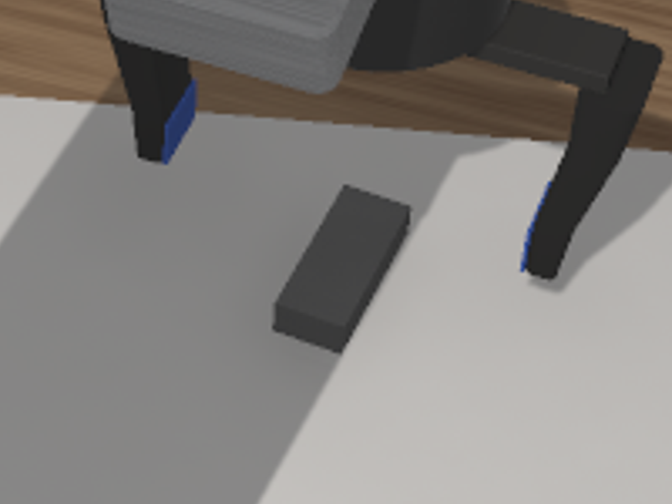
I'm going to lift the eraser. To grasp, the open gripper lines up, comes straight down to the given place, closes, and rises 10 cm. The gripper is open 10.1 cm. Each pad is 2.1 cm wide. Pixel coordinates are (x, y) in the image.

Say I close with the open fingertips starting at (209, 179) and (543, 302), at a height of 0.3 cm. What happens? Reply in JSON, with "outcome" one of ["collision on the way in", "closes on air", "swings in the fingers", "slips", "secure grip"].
{"outcome": "secure grip"}
